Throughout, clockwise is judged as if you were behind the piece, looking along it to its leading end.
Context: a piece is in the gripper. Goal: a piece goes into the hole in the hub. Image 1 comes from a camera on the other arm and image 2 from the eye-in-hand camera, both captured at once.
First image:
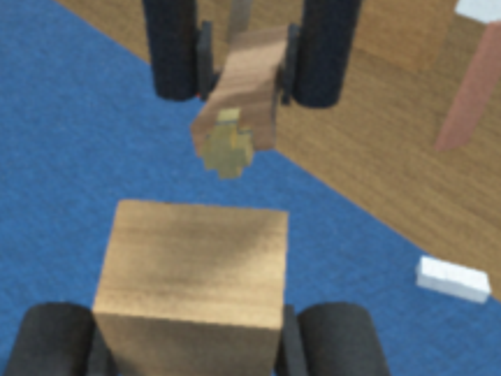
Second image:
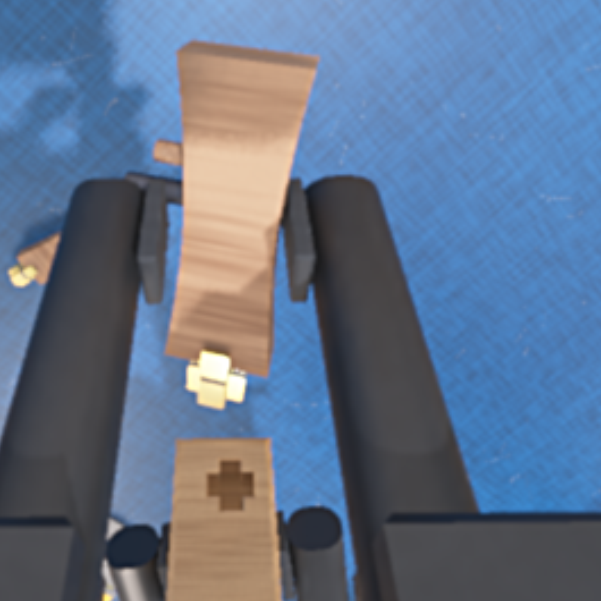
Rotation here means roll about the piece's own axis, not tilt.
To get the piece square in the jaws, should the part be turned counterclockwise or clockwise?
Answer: Counterclockwise

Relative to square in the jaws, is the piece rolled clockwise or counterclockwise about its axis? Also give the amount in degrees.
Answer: Clockwise, 13°
